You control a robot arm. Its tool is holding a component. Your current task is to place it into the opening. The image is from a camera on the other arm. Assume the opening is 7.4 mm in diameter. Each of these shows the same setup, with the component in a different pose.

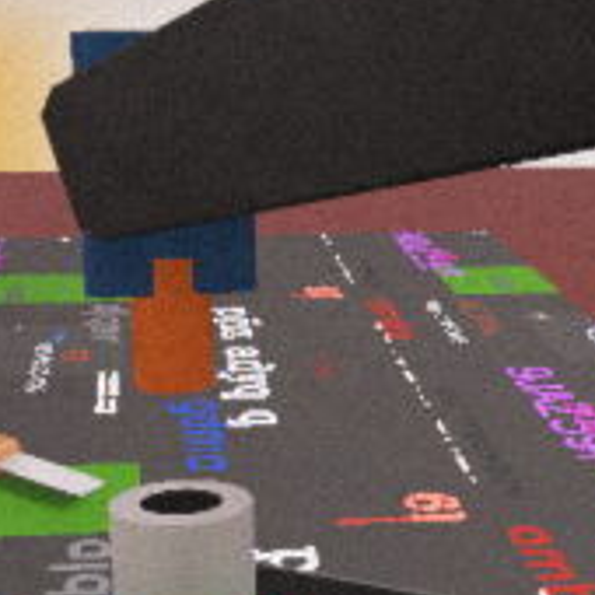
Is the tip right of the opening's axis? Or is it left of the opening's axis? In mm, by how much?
0.1 mm left
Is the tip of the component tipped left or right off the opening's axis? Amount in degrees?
0°
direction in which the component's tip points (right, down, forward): [0.02, 0.97, 0.24]

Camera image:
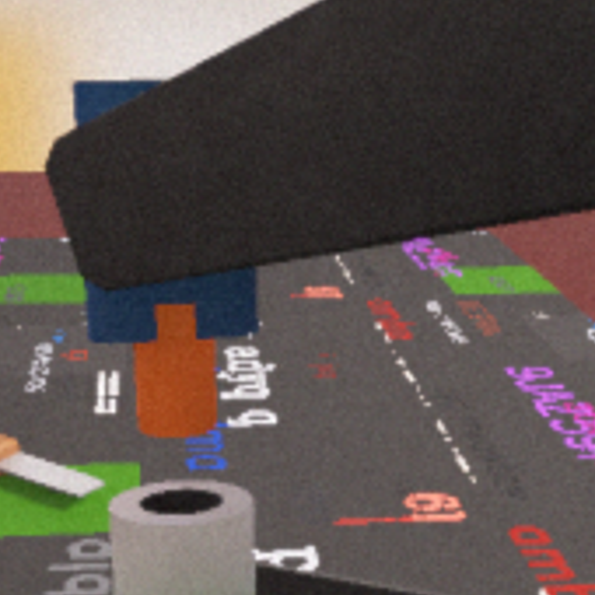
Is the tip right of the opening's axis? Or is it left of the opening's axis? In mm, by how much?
0.0 mm
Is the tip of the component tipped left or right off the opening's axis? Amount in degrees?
0°
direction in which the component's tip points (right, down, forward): [0.03, 0.97, 0.24]

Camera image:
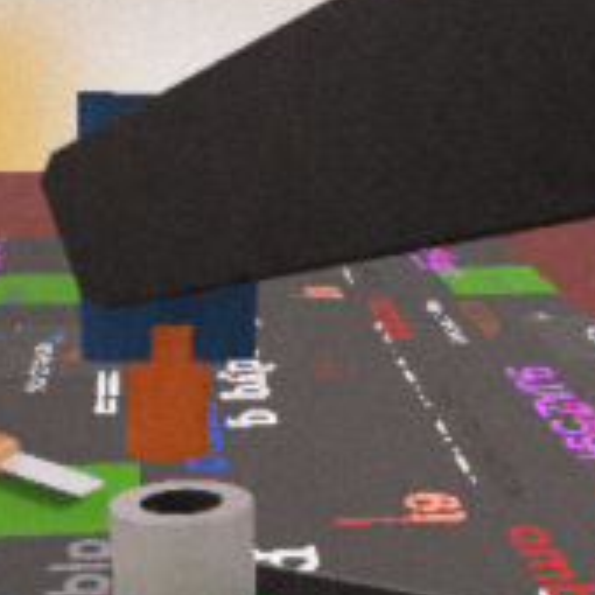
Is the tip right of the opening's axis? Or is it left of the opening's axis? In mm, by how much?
0.9 mm left
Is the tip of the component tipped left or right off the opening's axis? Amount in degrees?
3° left
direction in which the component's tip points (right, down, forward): [-0.02, 0.97, 0.23]

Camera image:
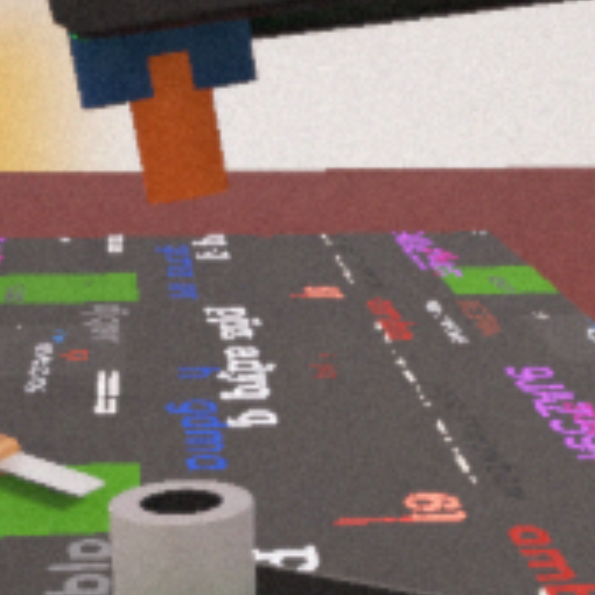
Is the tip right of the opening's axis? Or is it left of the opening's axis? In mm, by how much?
1.8 mm right
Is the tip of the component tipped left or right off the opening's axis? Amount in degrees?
8° right
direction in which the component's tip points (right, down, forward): [0.17, 0.96, 0.23]

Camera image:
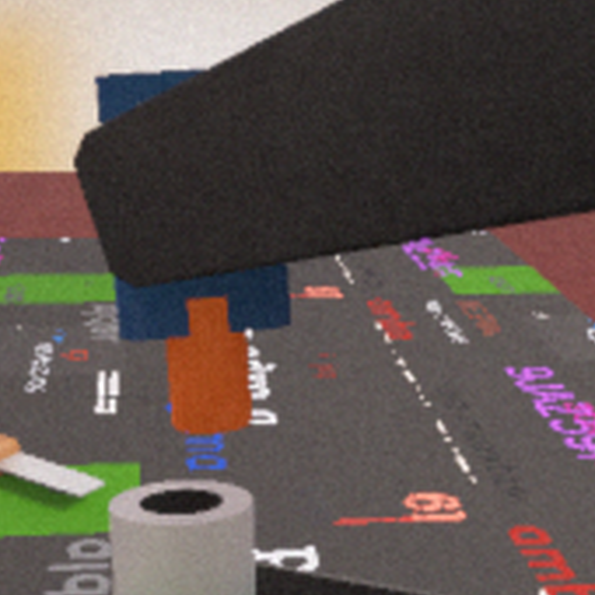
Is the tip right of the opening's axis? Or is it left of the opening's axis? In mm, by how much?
3.0 mm right
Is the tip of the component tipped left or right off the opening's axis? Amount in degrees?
2° right
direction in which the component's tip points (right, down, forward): [0.07, 0.97, 0.22]
